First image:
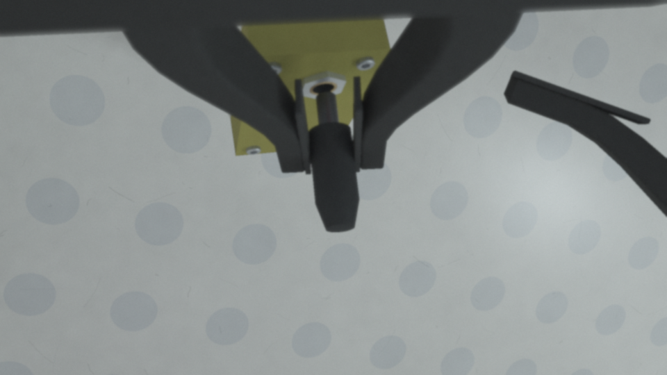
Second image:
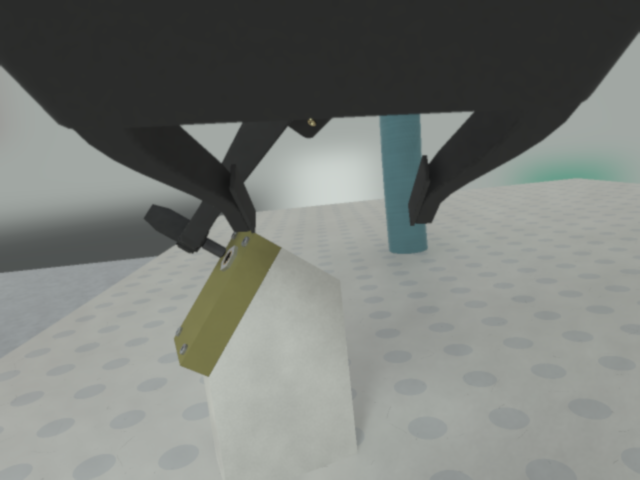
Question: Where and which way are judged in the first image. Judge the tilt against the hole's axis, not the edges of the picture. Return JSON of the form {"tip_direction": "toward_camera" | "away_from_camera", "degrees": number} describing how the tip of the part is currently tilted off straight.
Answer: {"tip_direction": "away_from_camera", "degrees": 2}
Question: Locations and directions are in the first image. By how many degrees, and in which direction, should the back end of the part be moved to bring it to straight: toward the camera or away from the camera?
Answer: 2°, away from the camera
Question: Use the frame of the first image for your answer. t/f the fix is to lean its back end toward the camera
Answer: false
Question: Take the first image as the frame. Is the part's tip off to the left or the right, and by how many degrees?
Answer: The right, 4°
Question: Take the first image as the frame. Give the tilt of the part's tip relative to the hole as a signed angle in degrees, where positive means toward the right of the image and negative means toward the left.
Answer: +4°
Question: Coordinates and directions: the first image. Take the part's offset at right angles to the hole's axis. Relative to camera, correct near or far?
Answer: Far
